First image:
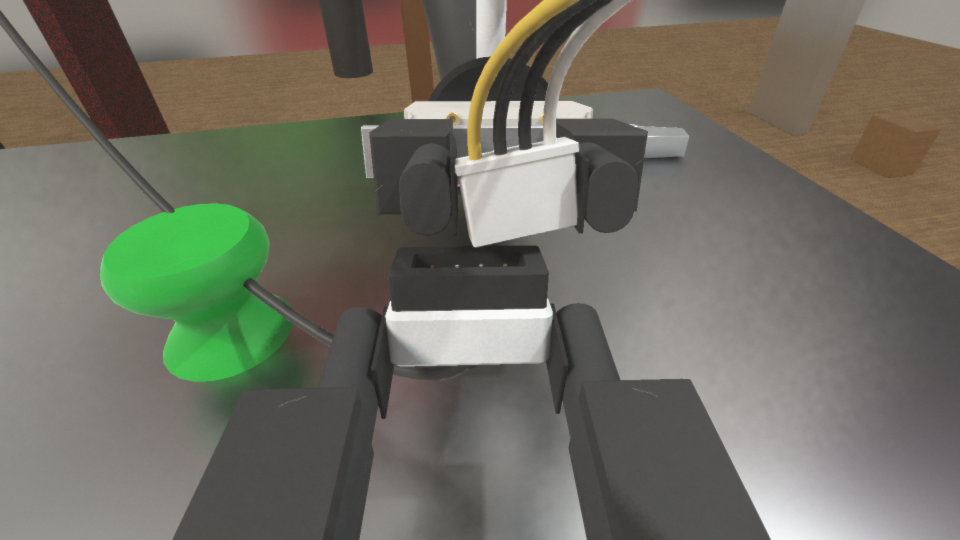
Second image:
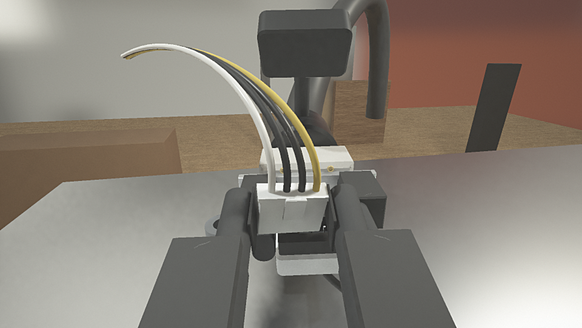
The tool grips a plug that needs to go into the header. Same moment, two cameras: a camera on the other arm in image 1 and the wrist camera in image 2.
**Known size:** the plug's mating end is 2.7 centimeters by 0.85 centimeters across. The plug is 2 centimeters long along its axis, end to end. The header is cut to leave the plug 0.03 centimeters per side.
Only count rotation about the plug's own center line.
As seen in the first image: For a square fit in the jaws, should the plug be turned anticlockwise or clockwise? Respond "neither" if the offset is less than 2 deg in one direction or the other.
clockwise

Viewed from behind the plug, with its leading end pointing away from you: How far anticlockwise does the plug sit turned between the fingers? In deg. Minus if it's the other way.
9
